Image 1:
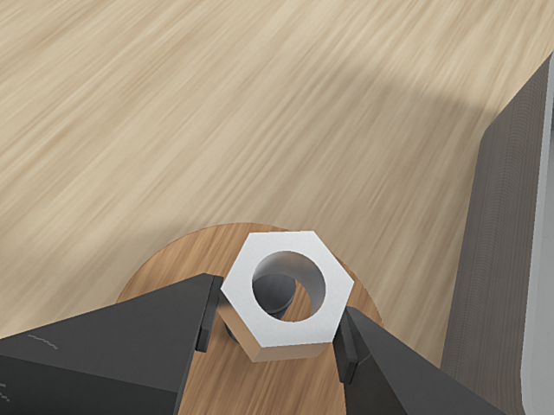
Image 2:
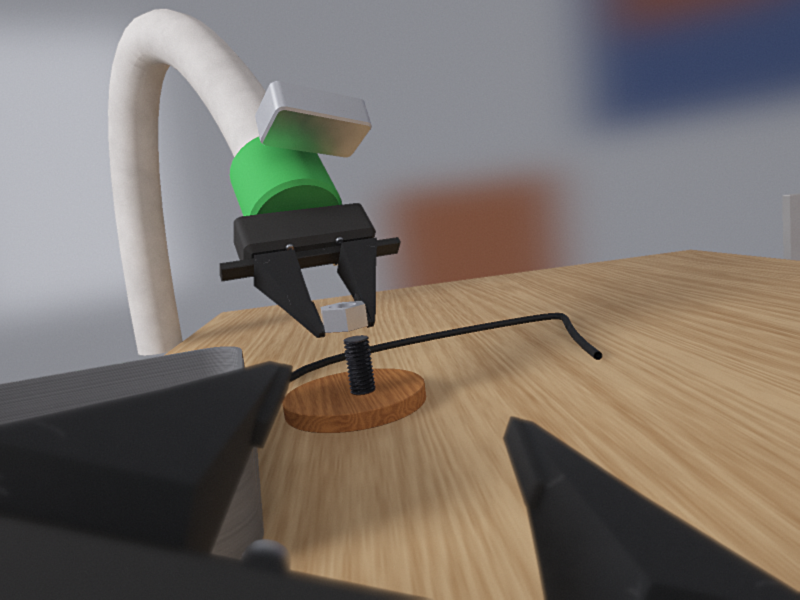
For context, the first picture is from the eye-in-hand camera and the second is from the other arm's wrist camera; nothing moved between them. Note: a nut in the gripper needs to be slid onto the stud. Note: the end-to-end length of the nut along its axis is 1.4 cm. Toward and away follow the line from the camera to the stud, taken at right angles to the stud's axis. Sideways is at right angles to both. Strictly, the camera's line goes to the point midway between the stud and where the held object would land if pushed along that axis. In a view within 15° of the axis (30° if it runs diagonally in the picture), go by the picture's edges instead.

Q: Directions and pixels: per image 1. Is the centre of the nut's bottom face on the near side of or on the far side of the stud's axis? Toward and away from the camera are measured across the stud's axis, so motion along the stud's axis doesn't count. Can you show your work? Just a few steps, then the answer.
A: Image 1: lower end at (277,305), stud at (266,283)
Image 2: lower end at (345,327), stud at (355,338)
Let g be the gap along the axis, d the offset away from image 1's camera, and s the offset to the right in image 1
s ≈ 4.9 mm
In image 1 it looks -3.7 mm out along the axis: 0.39 g + 0.92 d - 0.04 s = -3.7
In image 2 it looks 7.3 mm out along the axis: 0.98 g - 0.21 d - 0.01 s = 7.3
Solving: g = 6.1 mm, d = -6.4 mm
Answer: Near side

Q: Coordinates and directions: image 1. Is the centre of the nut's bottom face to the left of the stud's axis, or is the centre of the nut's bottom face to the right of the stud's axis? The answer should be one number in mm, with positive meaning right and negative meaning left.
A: +4.9
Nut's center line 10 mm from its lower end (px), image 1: (286,291)
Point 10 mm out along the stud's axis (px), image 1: (273,268)
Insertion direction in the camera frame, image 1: [-0.18, 0.48, 0.86]
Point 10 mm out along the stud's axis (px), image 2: (353,321)
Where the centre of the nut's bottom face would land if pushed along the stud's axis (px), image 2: (346,337)
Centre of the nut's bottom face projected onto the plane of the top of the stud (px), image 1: (273,313)

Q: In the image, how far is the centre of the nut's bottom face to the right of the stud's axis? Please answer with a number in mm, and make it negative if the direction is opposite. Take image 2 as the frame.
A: -5.3
